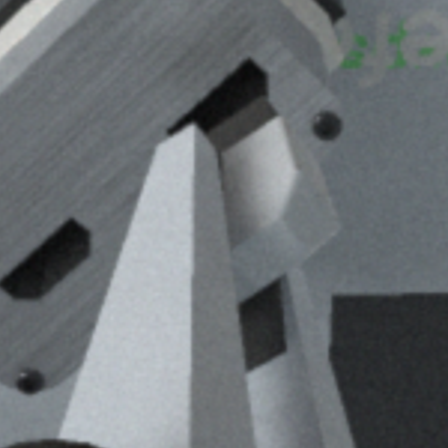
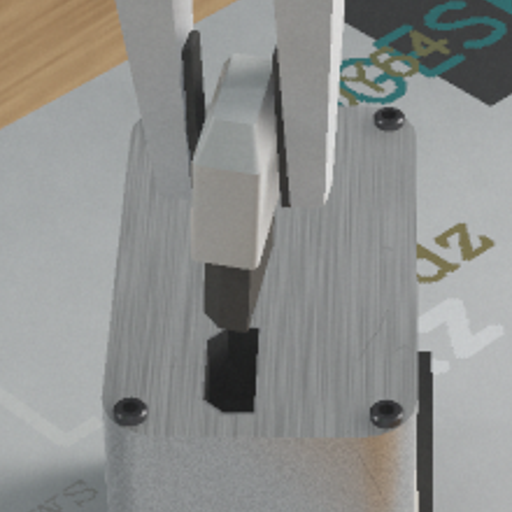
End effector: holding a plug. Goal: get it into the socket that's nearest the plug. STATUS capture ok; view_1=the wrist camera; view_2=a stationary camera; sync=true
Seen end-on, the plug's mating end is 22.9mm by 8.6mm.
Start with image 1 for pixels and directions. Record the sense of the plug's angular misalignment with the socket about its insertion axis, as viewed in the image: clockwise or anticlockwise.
clockwise

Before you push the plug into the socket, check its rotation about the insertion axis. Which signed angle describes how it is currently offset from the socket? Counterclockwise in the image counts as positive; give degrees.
-9°

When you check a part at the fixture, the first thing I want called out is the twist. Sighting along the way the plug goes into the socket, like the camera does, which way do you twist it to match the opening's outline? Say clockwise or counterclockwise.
counterclockwise

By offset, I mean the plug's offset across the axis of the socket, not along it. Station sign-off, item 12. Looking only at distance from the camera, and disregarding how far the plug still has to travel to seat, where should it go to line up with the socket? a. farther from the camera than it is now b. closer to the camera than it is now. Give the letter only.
a

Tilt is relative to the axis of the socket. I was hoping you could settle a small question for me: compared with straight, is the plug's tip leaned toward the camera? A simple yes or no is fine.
No

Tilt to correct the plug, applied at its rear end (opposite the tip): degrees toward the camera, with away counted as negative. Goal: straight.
-5°

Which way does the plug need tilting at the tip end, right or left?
Right

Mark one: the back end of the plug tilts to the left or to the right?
right
